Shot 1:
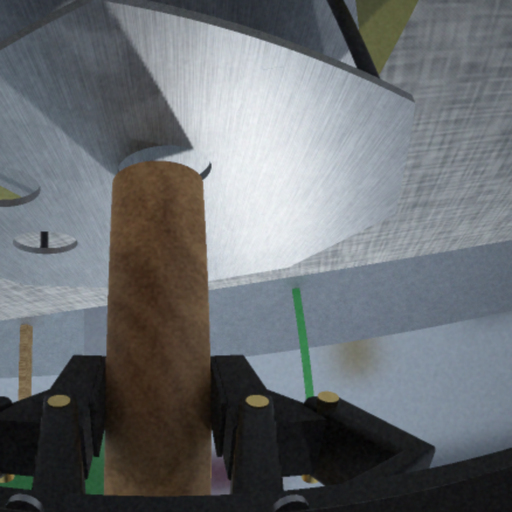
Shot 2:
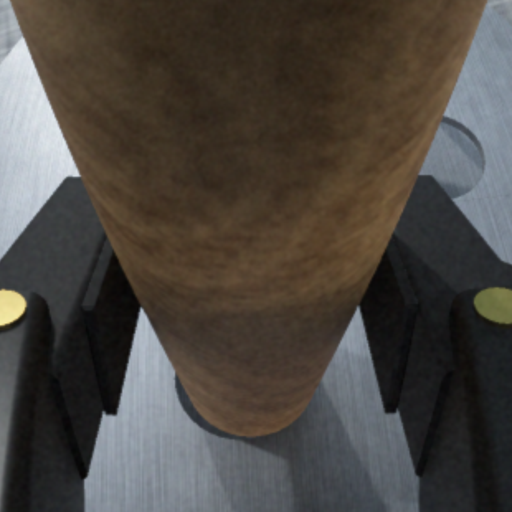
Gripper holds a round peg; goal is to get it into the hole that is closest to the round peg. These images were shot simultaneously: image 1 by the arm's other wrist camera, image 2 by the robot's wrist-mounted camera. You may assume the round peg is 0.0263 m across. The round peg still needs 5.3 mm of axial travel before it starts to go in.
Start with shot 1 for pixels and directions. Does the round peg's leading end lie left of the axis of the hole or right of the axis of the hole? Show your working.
Leading end at (157, 185), hole at (164, 170)
Gap along the axis ≈ 5.3 mm
Pushed straight in, it lands at (156, 169)
Its miss has a component of 7.8 px left
Scale that way ≈ 3.4 px/mm
Offset = 7.8 / 3.4 = 2.3 mm
Answer: Left
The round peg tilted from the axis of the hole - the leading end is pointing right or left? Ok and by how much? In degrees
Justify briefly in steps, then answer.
Leading end at (157, 185)
50 mm back along its center line: (158, 361)
If it were straight, that would be at (168, 361)
The difference has a component of 10.4 px left
At about 3.93 px/mm, that's 10.4 / 3.93 = 2.6 mm
Its rear end leans asin(2.6 / 50) = 3° that way, so its leading end points right
Answer: Right, 3 degrees
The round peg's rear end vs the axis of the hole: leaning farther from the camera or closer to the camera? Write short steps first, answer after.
If it were straight, the round peg would be seen about 63° from end-on
It's seen about 60° from end-on
Its rear end leans 63 - 60 = 3° closer to the camera, so its leading end points farther from the camera
Answer: Closer
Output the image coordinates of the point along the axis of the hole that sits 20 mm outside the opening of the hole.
(169, 233)
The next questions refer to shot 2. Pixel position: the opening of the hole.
(240, 376)
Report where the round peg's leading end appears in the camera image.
(250, 373)
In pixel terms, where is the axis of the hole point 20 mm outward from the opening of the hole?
(232, 347)
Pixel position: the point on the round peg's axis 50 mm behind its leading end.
(249, 287)
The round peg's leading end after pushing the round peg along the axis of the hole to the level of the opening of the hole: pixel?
(251, 379)
